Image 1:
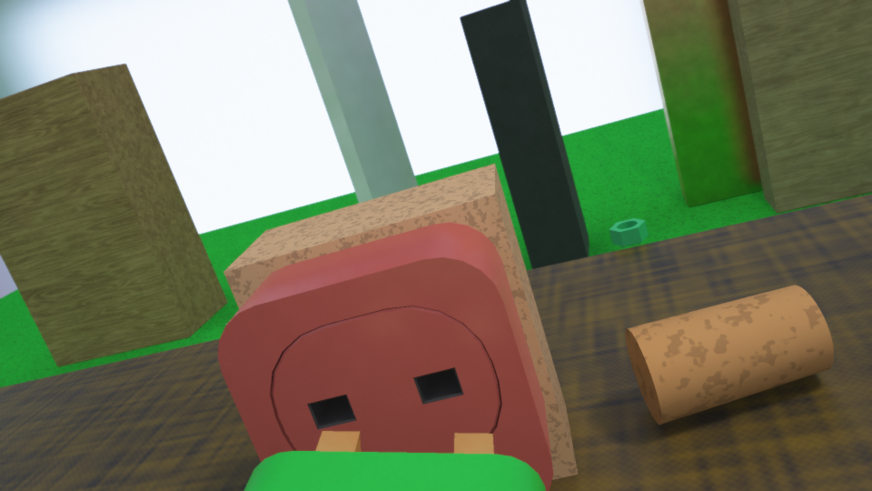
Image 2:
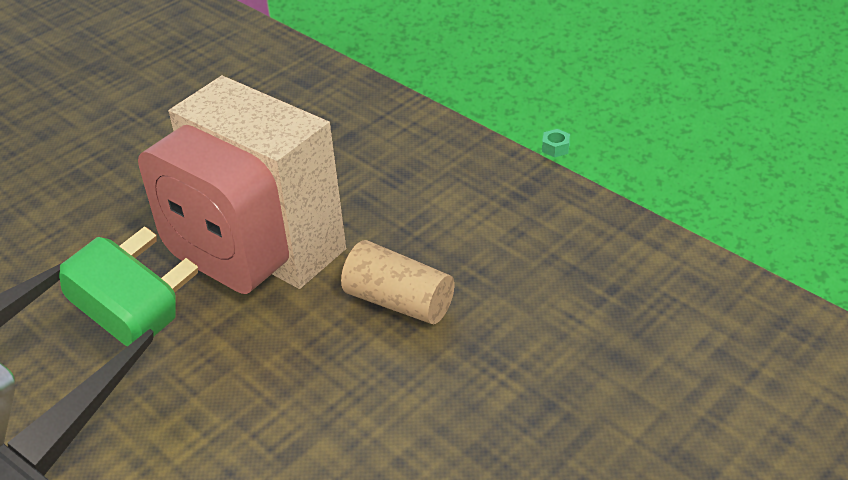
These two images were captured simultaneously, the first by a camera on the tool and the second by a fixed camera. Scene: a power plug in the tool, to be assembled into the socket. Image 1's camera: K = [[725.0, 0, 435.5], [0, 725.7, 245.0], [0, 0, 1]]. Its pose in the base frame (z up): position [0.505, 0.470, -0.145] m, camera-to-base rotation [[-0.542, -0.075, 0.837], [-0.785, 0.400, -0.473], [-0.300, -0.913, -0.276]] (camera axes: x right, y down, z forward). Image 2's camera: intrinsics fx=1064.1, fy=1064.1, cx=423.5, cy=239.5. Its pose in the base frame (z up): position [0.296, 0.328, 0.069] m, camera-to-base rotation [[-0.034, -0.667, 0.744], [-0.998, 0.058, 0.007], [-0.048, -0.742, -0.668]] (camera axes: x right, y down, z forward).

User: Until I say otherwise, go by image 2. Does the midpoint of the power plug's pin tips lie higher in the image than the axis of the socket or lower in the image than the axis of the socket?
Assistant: lower
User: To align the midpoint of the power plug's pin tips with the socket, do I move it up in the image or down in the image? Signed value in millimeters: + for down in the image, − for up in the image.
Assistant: -4.4
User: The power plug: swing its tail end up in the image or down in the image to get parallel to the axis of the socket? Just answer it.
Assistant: up
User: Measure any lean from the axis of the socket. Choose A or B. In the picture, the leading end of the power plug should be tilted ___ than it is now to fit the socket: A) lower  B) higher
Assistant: A
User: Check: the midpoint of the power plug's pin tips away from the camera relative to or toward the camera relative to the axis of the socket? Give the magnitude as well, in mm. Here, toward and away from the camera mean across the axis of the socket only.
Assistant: toward, 6.0 mm
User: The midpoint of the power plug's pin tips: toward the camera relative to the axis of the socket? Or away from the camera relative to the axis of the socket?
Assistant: toward
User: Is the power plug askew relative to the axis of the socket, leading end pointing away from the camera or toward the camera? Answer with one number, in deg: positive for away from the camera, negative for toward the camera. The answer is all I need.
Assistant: 1
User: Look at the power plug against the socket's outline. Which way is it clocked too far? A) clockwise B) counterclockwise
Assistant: A
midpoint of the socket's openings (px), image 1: [384, 399]
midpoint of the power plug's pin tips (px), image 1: [407, 441]
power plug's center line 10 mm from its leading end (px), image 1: [402, 477]
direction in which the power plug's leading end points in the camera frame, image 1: [0.04, -0.31, 0.95]
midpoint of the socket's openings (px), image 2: [194, 218]
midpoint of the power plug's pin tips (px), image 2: [172, 248]
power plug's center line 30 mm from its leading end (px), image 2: [114, 295]
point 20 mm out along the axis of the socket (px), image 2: [157, 245]
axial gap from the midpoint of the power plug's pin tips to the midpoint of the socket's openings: 18.8 mm
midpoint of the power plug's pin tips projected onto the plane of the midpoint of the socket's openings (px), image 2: [206, 222]
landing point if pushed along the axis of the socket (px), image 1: [418, 385]
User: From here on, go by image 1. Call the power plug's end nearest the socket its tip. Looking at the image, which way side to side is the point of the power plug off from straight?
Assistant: Left
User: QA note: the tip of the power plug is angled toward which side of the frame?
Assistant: Left
